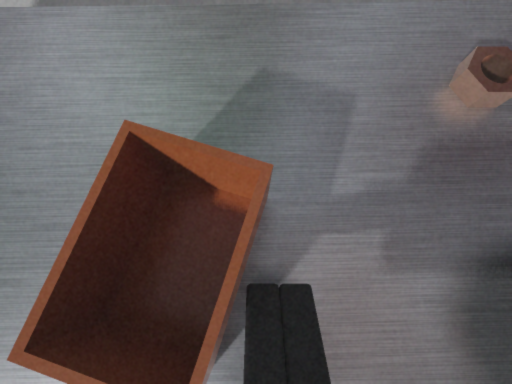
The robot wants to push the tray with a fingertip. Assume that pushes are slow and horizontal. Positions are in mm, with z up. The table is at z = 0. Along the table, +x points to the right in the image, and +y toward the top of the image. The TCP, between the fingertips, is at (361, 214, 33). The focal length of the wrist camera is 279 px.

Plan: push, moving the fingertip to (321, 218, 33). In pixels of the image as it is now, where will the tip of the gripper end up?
(185, 280)

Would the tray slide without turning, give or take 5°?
No.

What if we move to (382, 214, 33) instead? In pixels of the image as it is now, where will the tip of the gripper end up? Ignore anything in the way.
(326, 291)
